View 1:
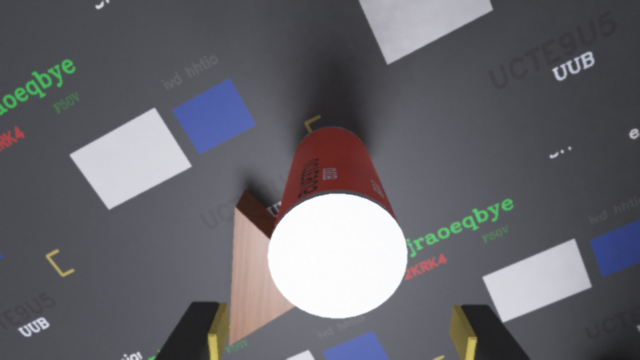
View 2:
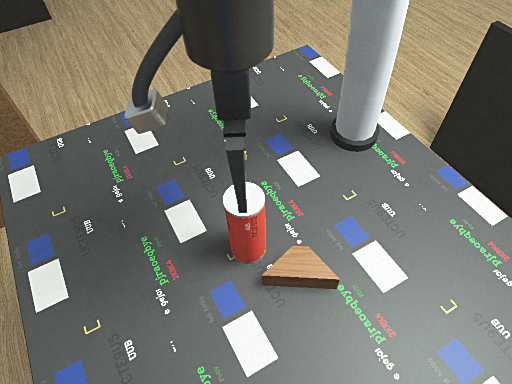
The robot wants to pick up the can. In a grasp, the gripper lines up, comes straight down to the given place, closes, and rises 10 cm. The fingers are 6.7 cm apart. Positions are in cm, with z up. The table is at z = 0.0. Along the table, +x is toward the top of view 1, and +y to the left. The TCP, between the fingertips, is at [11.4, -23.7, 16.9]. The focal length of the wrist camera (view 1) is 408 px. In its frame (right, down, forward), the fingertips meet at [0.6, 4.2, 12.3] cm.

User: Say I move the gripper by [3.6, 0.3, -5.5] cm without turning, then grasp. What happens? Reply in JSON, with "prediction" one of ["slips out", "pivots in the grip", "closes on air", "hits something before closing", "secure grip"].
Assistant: {"prediction": "closes on air"}

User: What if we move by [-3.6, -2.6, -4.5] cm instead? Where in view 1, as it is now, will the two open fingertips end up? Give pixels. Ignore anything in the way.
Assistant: [316, 320] and [470, 322]
